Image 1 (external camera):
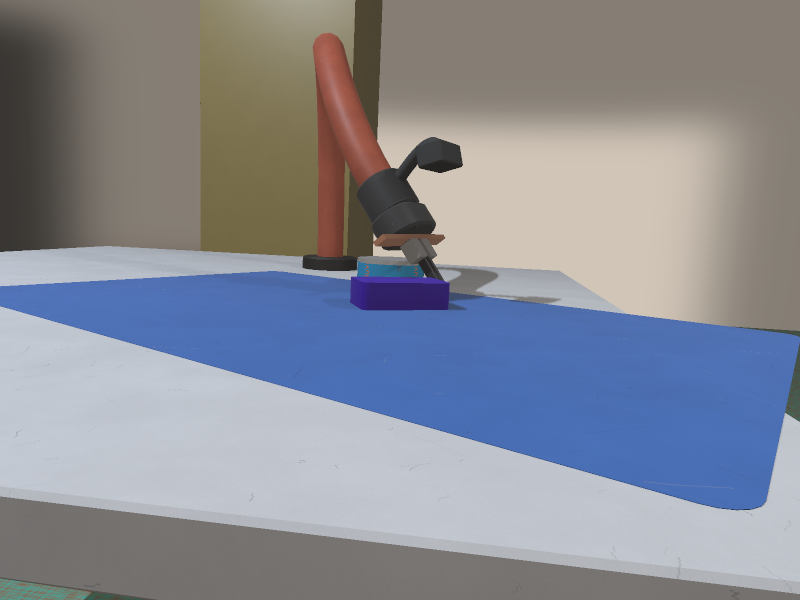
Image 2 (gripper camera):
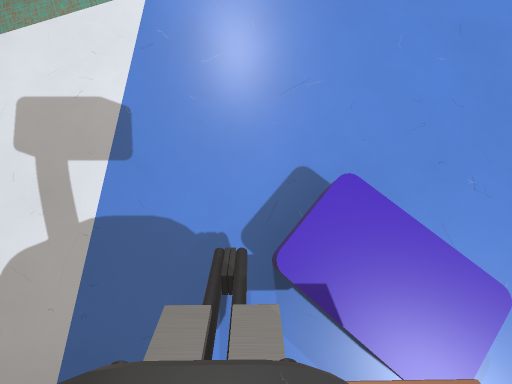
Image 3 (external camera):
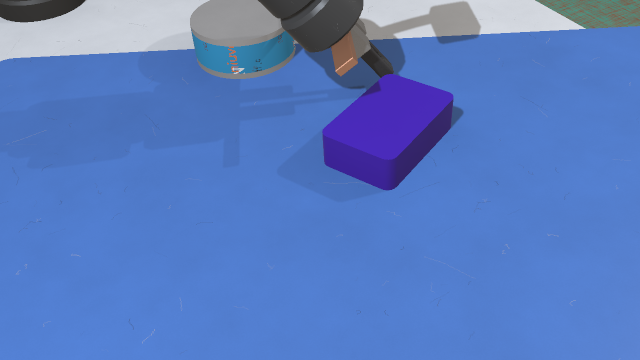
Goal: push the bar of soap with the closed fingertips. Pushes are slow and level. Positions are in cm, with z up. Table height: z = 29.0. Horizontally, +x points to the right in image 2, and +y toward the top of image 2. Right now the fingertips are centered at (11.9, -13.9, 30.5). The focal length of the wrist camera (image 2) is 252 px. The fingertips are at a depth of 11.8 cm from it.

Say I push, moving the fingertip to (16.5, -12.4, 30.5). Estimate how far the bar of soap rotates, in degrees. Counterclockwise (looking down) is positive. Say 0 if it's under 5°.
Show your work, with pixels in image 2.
The push goes from (231, 256) to (326, 225).
In image 2, it goes mostly right.
The center of mass is at (377, 276).
The push's line passes above the center of mass.
Pushing right, above the center of mass, turns it clockwise.
Answer: -18

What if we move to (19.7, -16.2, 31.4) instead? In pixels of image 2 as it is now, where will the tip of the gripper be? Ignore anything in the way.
(414, 313)
